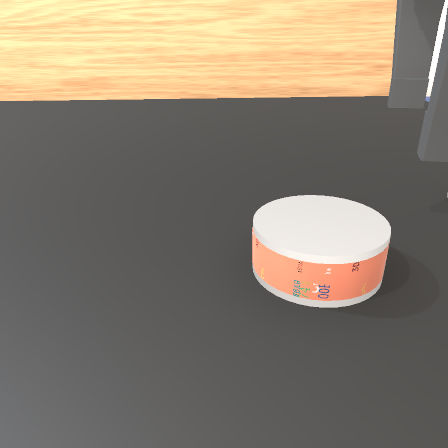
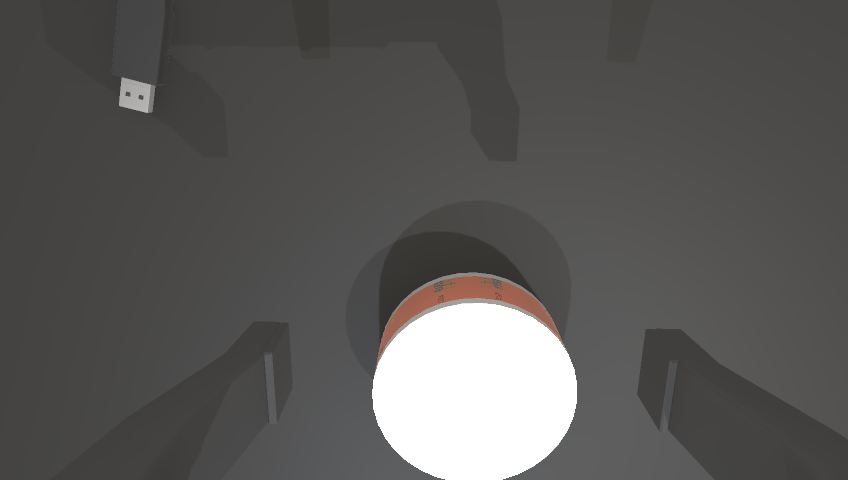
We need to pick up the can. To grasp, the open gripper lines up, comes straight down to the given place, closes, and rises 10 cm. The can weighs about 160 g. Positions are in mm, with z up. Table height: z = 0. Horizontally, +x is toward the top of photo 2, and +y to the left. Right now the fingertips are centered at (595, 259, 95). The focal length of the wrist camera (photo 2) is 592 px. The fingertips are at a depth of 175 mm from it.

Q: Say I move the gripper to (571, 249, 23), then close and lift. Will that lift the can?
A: Yes.

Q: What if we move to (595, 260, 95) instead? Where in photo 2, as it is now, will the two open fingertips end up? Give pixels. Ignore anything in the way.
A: (287, 355) and (636, 361)

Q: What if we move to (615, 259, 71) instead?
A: (304, 267) and (623, 273)

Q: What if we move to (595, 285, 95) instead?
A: (204, 354) and (551, 361)

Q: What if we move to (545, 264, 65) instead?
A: (303, 440) and (584, 446)

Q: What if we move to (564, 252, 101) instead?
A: (315, 460) and (658, 467)

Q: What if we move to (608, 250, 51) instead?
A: (341, 267) and (629, 272)
